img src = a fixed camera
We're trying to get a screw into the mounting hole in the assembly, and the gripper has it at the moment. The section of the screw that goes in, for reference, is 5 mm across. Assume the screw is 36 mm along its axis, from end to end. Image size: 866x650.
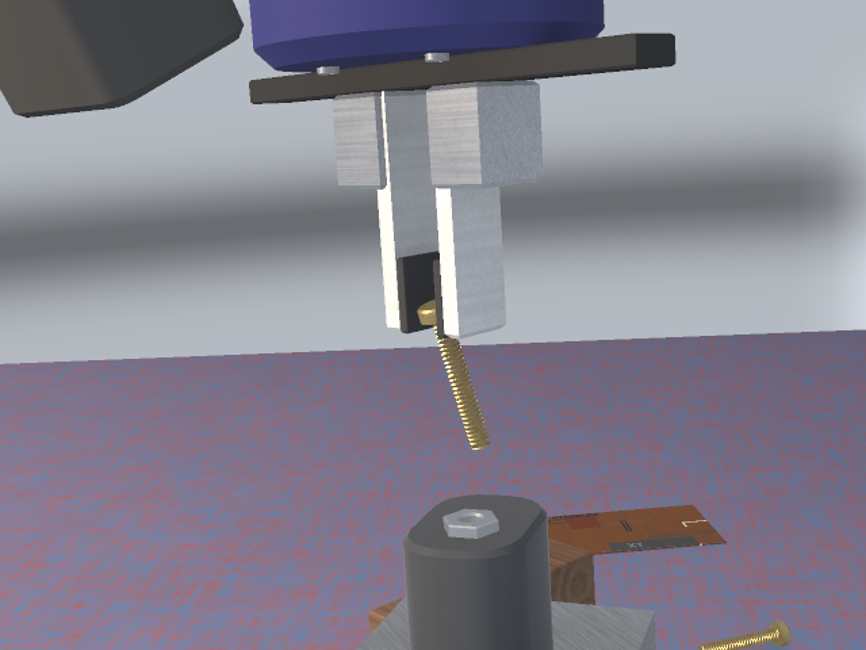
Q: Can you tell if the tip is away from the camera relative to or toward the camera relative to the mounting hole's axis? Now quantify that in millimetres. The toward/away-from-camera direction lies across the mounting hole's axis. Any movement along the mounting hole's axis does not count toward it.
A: toward, 2.8 mm

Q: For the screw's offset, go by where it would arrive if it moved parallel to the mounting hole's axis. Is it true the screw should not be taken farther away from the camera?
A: No

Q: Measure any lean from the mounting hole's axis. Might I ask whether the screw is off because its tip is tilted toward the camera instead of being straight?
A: No

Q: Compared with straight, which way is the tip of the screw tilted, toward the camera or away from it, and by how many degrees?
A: Away from the camera, 6°

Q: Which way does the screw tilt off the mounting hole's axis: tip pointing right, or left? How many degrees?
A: right, 13°

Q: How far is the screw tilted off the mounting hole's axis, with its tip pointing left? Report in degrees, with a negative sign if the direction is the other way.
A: -13
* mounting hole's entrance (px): (470, 517)
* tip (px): (480, 446)
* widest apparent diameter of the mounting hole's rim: 23 px
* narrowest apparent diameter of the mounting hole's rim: 8 px
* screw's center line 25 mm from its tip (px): (450, 348)
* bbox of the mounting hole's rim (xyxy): [459, 513, 481, 521]
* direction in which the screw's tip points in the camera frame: [0.29, 0.92, 0.27]
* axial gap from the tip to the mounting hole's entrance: 18.5 mm
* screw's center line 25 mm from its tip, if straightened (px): (474, 341)
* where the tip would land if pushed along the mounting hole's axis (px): (485, 520)
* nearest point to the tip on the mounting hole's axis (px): (466, 443)
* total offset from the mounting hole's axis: 4.5 mm
